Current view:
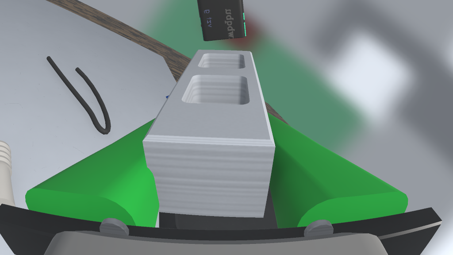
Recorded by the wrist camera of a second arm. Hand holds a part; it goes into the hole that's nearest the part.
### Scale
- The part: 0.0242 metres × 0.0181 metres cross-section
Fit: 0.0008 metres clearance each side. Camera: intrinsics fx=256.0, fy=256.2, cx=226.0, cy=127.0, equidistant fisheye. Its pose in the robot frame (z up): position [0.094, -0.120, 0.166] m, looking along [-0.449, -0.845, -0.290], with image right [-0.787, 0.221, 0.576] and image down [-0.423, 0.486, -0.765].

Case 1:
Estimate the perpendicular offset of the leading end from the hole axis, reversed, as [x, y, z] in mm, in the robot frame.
[1.5, 4.2, -1.1]

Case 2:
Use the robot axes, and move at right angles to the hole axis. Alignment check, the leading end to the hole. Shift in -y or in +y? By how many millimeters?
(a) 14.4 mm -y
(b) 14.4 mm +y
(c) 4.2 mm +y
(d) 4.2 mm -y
c

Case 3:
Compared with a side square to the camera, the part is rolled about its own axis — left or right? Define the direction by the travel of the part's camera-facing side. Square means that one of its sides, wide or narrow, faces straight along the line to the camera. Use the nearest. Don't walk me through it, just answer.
left

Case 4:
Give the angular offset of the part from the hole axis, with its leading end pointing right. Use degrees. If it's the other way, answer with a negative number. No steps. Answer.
8

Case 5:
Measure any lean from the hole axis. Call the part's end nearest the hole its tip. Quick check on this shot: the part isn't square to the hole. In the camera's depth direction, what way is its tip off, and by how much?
Away from the camera, 6°

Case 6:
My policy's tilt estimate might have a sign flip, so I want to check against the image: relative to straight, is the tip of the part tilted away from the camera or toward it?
The tip is tilted away from the camera.

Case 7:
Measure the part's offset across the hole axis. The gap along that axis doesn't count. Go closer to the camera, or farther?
Closer.
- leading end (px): (225, 32)
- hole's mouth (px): (222, 60)
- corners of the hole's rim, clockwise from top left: (204, 53), (243, 54), (245, 68), (197, 67)
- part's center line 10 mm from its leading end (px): (222, 11)
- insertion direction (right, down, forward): [-0.02, 0.87, 0.49]
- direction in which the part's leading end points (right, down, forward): [0.11, 0.81, 0.58]
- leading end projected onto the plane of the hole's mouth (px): (224, 57)
